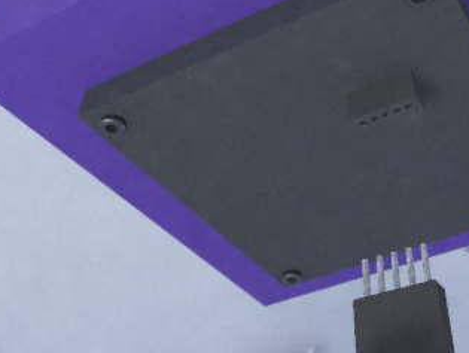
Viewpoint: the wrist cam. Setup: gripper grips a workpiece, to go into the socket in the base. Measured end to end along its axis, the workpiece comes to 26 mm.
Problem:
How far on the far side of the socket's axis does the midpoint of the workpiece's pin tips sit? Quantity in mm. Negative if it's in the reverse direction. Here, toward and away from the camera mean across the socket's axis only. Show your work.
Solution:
Tip at (393, 253), socket at (386, 115)
Gap along the axis ≈ 32.4 mm
Pushed straight in, it lands at (375, 99)
Its miss has a component of 16.6 px toward the camera
Scale that way ≈ 3.33 px/mm
Offset = 16.6 / 3.33 = 5.0 mm
Final answer: -5.0
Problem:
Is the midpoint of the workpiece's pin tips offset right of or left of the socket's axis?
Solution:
left
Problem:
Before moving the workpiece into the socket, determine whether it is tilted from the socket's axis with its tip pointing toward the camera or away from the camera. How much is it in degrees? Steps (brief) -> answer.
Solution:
If it were straight, the workpiece would be seen about 61° from end-on
It's seen about 63° from end-on
Its rear end leans 63 - 61 = 2° away from the camera, so its tip points toward the camera
Final answer: 2° toward
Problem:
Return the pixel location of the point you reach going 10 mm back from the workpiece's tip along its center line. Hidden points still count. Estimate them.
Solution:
(400, 317)
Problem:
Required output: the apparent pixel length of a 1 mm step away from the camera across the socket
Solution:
3.2
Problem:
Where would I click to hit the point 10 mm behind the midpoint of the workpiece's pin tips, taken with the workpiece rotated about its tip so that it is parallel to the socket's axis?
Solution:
(401, 316)
